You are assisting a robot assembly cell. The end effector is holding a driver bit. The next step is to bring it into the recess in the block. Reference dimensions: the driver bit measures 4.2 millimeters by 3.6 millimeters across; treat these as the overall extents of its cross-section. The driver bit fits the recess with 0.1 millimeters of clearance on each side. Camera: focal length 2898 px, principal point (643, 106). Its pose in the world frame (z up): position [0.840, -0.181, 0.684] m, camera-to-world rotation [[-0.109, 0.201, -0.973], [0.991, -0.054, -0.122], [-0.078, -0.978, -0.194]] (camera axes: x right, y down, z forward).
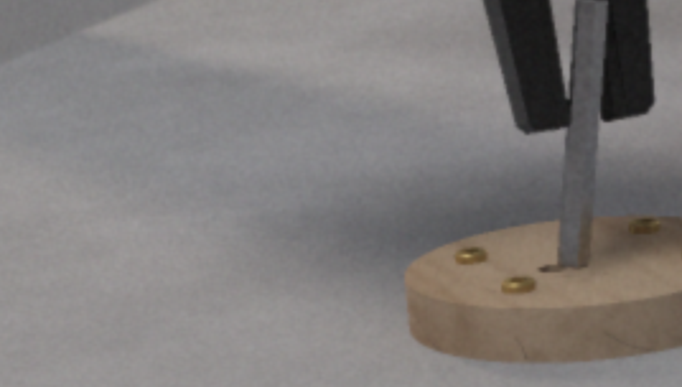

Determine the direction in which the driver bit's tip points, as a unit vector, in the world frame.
[0.09, -0.14, -0.99]

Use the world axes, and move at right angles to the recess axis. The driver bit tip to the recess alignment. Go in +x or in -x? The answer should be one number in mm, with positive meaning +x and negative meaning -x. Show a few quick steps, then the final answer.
Move right ≈ -2.4 mm, along [-0.16, 0.99, 0.00]
Move away from the camera ≈ 1.2 mm, along [-0.99, -0.16, 0.00]
x: -2.4 × -0.16 + 1.2 × -0.99 = -0.8 mm
=> -0.8

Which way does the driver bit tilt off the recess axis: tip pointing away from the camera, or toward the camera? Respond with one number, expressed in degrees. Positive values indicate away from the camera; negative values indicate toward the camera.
-4

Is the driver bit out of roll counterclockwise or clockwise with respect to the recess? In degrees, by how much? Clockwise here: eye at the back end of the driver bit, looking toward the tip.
Hard to tell from this view: probably between 24° clockwise and 12° counterclockwise. I'd look again from closer, or from another side.

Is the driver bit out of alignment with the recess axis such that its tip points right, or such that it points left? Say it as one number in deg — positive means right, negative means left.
-9

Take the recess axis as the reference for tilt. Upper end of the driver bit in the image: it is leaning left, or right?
right

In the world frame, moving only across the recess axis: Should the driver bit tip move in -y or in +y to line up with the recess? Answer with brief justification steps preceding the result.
Move right ≈ -2.4 mm, along [-0.16, 0.99, 0.00]
Move away from the camera ≈ 1.2 mm, along [-0.99, -0.16, 0.00]
y: -2.4 × 0.99 + 1.2 × -0.16 = -2.6 mm
=> -y

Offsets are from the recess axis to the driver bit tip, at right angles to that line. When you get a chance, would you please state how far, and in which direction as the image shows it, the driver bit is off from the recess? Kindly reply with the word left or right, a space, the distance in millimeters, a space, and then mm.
right 2.4 mm

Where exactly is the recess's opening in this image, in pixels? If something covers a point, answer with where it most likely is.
(553, 268)

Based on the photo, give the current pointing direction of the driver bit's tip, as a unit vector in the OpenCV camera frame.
[-0.07, 0.99, 0.12]

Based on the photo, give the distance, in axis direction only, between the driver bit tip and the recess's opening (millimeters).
0.4 mm

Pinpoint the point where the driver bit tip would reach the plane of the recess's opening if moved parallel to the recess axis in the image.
(573, 269)

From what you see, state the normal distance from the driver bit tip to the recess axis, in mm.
2.7 mm
